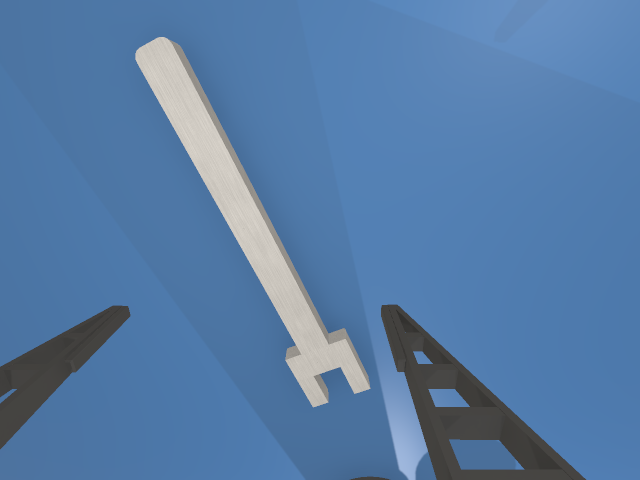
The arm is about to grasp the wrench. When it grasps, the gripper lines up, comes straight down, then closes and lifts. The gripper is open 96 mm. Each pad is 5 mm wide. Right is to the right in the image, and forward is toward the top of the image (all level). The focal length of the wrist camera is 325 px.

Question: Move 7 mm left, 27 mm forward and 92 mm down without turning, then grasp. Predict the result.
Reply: It swings in the fingers, since they grip too far from its center of mass.

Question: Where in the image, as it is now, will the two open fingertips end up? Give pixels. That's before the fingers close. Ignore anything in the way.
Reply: (191, 191) and (347, 189)
